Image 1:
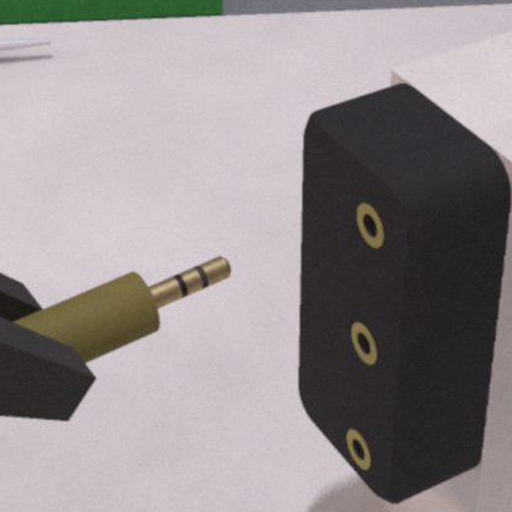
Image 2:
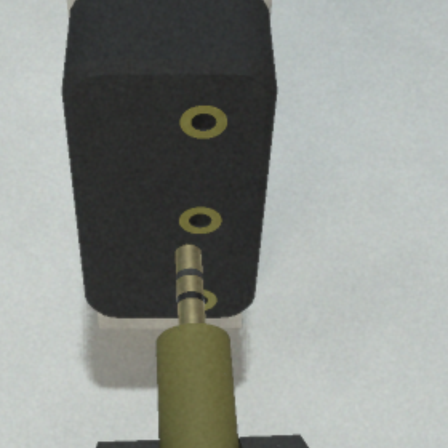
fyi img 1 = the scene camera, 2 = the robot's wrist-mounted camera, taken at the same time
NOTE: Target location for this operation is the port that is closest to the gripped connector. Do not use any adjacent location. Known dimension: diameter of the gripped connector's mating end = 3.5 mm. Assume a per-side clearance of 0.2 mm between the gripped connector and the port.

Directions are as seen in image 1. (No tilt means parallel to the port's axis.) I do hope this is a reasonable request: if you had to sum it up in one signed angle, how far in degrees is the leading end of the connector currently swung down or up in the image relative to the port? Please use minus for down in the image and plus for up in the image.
+3°
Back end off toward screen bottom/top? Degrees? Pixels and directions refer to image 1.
Toward screen bottom, 3°
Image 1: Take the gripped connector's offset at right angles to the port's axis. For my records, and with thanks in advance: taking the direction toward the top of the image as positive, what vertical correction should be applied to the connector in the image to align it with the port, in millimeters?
-1.7 mm
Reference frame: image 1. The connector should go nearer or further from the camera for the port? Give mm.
Nearer, 2.1 mm.
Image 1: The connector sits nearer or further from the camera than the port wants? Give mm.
Further, 2.1 mm.
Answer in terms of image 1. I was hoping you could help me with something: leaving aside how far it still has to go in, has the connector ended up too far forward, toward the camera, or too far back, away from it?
back
